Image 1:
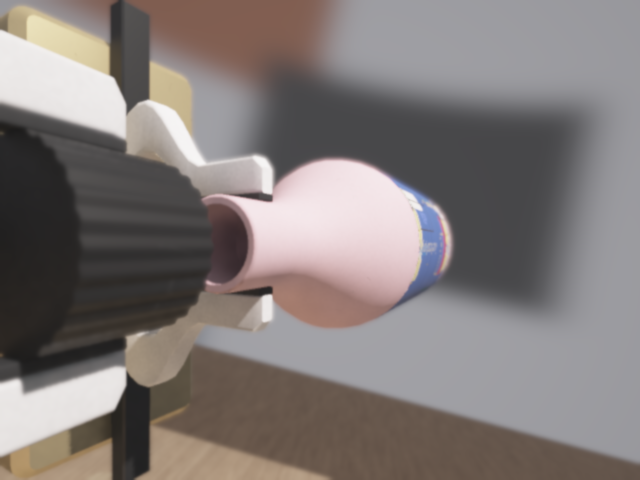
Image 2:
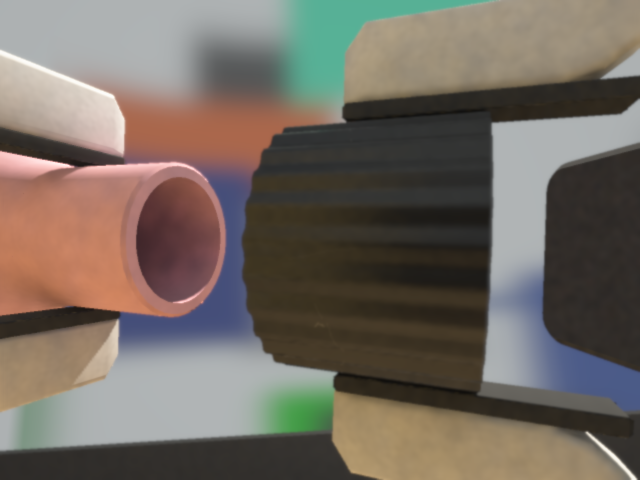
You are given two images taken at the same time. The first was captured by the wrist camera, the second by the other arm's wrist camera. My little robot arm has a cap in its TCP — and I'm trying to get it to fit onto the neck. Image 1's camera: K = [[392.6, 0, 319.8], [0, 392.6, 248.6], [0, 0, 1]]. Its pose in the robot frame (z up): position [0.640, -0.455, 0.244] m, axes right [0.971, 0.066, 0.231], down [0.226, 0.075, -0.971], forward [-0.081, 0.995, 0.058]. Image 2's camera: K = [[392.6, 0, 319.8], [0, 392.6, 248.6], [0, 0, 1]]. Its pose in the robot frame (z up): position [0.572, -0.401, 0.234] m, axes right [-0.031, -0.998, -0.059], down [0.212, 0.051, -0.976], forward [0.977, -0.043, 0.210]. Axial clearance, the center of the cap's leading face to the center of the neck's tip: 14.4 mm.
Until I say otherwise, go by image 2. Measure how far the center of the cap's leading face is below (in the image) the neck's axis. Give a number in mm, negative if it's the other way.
+0.2
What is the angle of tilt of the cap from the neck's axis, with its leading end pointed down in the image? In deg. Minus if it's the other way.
+0.1
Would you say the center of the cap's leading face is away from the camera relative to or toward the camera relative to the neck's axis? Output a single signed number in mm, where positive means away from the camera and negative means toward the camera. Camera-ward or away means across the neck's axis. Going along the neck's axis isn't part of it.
+0.4
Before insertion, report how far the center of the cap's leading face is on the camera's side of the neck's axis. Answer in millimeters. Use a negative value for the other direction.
-0.4
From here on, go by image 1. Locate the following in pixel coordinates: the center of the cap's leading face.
(148, 245)
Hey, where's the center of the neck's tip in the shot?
(215, 244)
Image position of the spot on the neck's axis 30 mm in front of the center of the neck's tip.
(24, 243)
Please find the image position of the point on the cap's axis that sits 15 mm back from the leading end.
(32, 244)
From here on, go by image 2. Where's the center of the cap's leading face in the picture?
(301, 246)
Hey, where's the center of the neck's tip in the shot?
(184, 240)
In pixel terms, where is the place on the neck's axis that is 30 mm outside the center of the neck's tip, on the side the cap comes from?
(461, 250)
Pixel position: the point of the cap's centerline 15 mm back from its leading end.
(454, 251)
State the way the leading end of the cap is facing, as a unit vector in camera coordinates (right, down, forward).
[-0.94, -0.03, 0.33]
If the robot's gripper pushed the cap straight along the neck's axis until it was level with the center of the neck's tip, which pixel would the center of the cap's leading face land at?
(186, 242)
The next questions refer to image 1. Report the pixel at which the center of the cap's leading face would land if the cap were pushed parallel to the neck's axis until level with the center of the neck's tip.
(216, 245)
